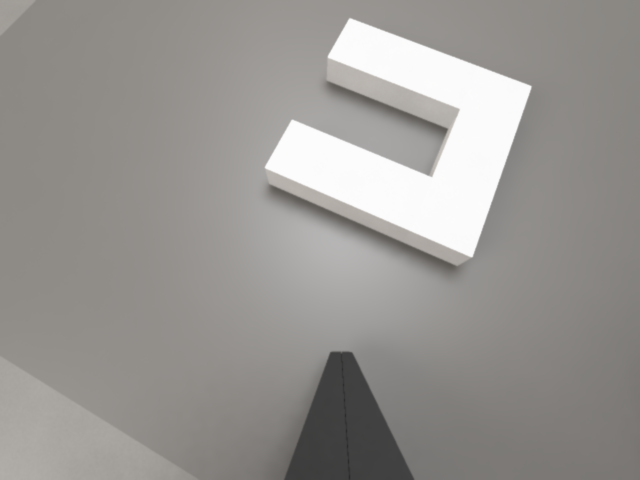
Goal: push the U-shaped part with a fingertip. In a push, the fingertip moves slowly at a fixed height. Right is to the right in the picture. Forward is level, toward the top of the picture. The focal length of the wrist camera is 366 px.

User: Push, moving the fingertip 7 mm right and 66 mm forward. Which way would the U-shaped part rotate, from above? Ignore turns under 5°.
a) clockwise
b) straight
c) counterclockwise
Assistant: a
